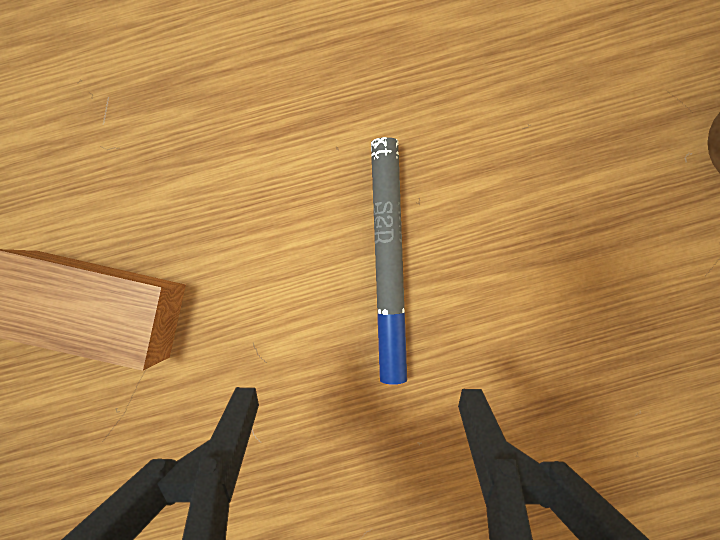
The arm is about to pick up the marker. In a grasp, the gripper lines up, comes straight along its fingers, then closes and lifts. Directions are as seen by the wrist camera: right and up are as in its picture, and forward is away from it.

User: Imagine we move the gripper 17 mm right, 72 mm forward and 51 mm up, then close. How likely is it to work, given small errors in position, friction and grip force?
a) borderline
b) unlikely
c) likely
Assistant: a

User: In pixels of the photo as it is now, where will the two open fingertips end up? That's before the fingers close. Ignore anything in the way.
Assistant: [322, 264] and [455, 265]
